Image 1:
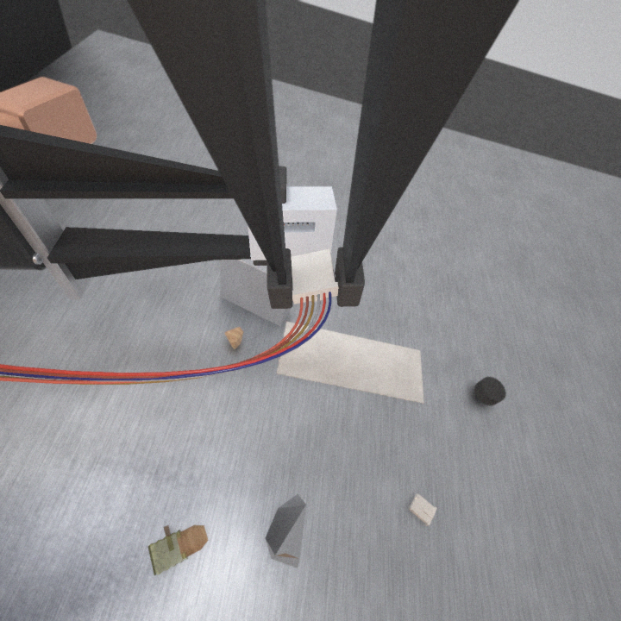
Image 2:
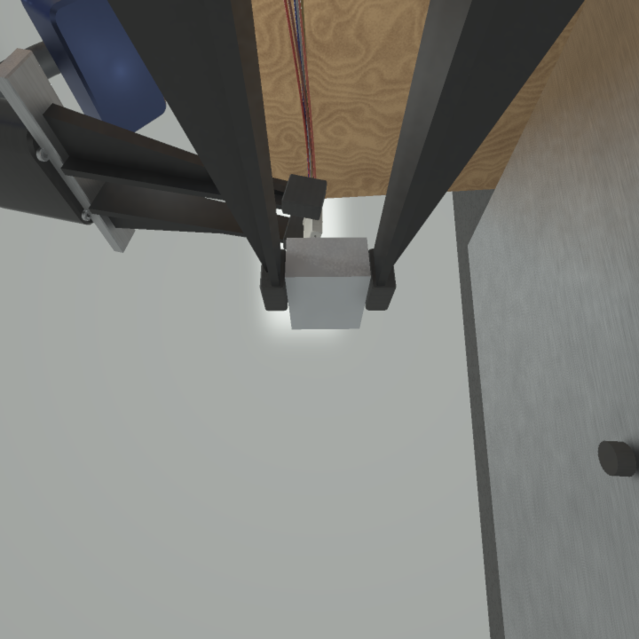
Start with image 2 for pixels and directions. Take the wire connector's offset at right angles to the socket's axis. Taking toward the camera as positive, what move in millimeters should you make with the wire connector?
4.6 mm

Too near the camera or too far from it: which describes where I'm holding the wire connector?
Too far from it.

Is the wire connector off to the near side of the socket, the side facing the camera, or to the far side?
far
